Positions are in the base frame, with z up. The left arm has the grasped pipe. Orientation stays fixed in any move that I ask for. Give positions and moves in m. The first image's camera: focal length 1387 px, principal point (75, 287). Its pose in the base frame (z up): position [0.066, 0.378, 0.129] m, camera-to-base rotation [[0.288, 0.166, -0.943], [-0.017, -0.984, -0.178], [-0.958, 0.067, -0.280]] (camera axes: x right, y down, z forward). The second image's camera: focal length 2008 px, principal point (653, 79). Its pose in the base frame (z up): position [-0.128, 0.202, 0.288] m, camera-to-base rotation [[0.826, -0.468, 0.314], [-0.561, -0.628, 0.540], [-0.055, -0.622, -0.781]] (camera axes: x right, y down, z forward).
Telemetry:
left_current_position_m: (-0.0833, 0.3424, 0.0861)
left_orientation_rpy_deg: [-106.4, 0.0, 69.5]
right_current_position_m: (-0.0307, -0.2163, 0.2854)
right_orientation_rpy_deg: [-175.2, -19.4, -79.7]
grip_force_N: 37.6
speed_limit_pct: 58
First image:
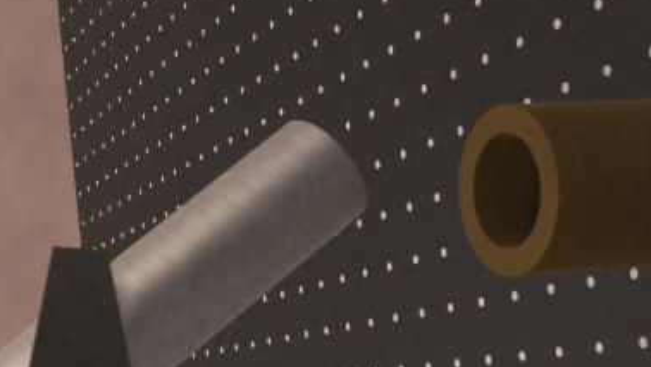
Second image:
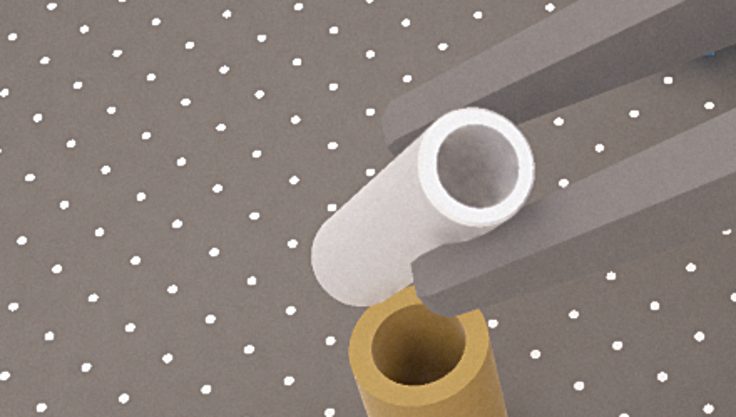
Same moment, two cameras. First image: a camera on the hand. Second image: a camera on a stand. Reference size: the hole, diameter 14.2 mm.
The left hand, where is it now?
(-0.0833, 0.3424, 0.0861)
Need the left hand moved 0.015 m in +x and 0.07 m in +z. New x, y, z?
(-0.0683, 0.3424, 0.1561)
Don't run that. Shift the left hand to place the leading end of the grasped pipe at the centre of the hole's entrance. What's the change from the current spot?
(0.0037, -0.0034, -0.0227)
